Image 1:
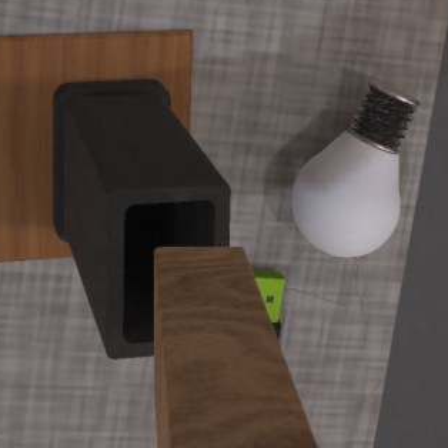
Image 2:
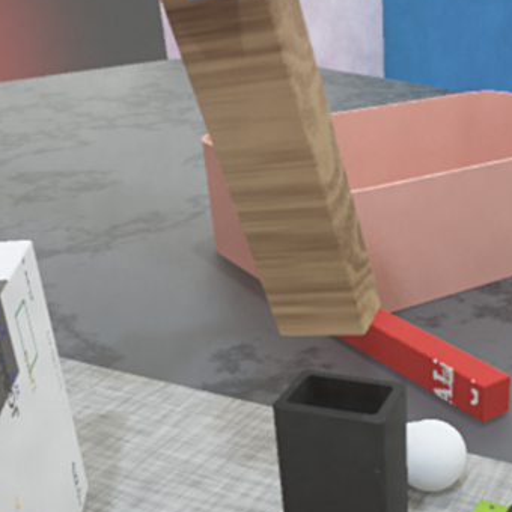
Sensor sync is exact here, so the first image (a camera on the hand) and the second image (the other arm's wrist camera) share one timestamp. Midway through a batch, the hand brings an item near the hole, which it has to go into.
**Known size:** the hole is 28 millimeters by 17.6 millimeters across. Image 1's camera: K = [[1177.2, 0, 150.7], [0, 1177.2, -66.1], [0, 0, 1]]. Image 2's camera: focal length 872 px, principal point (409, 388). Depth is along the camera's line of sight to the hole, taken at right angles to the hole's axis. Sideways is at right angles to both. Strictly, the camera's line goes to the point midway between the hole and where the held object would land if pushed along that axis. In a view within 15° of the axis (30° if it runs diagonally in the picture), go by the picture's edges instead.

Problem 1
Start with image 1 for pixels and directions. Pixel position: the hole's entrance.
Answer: (169, 272)
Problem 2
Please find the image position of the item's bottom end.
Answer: (199, 321)
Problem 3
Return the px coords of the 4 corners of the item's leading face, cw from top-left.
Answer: (158, 250), (240, 249), (241, 392), (158, 393)
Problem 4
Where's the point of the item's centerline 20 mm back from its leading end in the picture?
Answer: (207, 363)
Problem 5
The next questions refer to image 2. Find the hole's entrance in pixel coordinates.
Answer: (340, 394)
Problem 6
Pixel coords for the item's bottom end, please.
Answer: (331, 320)
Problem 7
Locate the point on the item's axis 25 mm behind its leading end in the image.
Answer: (307, 242)
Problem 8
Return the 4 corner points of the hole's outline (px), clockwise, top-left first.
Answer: (308, 374), (395, 386), (375, 415), (284, 402)
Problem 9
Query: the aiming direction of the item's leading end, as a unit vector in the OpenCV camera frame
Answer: [0.21, 0.78, 0.59]
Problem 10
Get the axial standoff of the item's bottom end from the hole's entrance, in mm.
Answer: 23.5 mm
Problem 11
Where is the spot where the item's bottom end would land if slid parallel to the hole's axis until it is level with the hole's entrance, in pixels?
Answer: (335, 393)
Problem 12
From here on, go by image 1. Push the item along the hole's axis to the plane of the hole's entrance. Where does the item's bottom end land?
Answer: (169, 264)
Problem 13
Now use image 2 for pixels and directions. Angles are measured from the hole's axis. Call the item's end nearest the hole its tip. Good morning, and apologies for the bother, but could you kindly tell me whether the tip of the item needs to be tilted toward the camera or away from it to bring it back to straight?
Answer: Toward
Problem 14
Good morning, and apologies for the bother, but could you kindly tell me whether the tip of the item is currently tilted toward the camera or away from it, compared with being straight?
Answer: Away
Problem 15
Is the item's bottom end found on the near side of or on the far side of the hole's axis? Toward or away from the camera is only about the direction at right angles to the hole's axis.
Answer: far side
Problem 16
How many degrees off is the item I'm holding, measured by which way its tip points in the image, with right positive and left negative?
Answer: 12°
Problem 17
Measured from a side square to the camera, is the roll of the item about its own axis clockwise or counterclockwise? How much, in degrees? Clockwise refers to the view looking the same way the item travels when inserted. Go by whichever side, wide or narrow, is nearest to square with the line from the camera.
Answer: clockwise, 29°
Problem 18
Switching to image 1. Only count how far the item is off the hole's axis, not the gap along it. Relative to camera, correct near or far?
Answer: Far
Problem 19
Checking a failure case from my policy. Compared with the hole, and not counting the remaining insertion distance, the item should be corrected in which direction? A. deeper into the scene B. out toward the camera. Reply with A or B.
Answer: A
